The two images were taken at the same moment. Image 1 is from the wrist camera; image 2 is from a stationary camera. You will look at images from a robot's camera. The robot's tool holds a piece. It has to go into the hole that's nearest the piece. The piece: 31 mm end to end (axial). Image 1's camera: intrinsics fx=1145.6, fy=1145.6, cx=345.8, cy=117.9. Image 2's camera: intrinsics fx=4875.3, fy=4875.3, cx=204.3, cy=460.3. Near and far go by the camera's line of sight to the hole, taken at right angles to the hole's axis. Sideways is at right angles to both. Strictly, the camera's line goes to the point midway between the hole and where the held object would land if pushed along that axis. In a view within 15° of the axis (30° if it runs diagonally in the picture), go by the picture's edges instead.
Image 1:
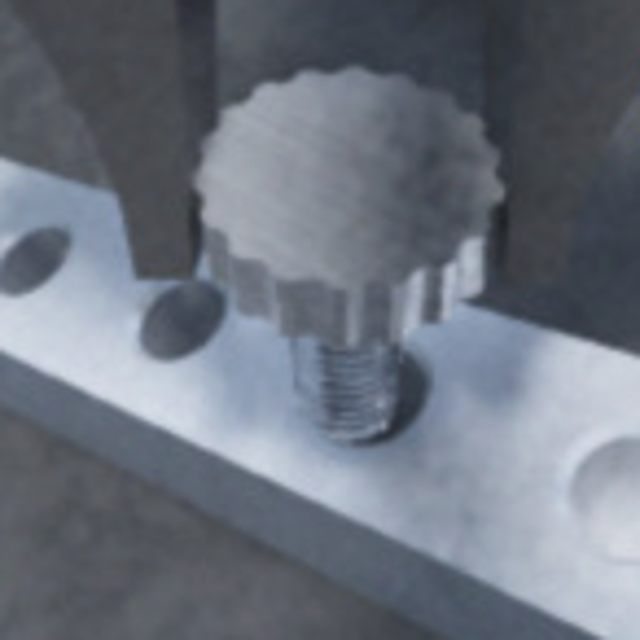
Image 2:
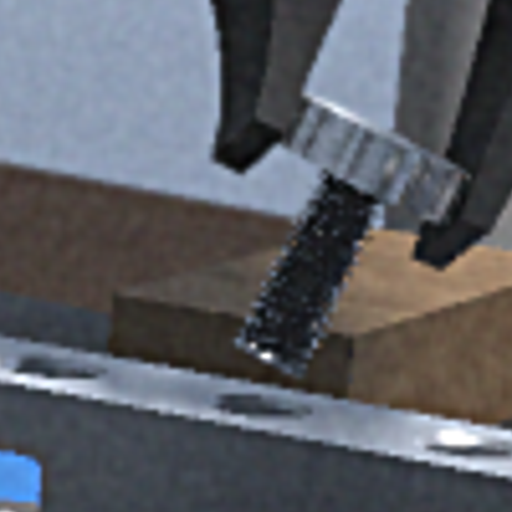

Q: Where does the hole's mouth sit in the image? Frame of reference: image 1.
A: [370, 389]
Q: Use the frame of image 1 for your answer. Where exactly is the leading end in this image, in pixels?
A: [345, 398]
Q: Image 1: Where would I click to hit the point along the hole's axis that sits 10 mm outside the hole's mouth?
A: [334, 335]
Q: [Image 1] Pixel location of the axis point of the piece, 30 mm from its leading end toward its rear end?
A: [348, 175]
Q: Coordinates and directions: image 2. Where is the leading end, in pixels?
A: [268, 359]
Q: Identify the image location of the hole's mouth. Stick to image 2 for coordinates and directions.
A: [258, 406]
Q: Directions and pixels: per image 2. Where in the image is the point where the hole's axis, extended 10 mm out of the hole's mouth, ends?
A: [265, 326]
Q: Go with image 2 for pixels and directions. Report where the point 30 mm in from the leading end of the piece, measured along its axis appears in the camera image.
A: [378, 137]
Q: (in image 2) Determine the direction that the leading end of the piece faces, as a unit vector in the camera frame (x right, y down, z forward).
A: [-0.44, 0.89, 0.12]
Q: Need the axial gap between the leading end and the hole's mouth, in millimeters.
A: 6.9 mm
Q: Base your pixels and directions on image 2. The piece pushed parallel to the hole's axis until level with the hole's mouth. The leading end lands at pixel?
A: [262, 415]
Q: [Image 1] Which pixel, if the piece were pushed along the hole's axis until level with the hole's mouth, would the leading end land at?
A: [371, 433]
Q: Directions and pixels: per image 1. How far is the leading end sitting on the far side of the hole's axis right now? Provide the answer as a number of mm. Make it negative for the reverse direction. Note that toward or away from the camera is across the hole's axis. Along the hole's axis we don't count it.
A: -4.4
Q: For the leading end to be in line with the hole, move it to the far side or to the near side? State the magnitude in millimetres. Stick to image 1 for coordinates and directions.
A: Far side, 4.4 mm
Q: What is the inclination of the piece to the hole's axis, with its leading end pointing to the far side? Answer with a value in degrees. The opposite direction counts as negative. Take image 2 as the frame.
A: -5.5
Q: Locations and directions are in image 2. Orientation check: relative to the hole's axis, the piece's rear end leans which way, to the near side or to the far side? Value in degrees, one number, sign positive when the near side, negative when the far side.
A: -5.5
